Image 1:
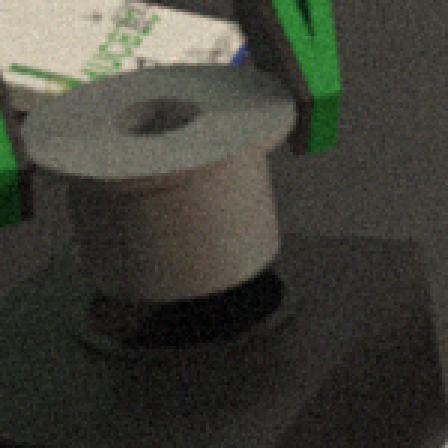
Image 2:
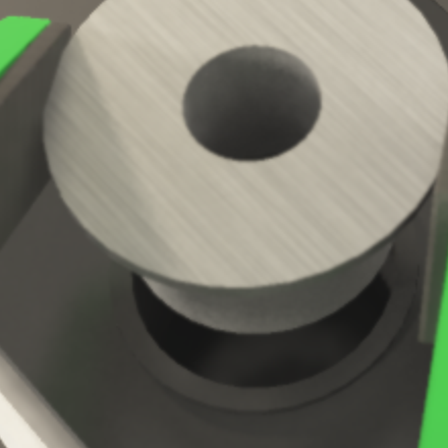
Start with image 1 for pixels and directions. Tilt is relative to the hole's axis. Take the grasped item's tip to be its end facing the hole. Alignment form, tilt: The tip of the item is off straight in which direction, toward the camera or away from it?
The tip is off straight by 2° away from the camera.
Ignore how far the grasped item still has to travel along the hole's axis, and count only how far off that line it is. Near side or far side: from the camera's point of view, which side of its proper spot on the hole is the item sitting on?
Near side
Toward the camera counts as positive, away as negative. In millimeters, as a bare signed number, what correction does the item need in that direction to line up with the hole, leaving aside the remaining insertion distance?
-2.1
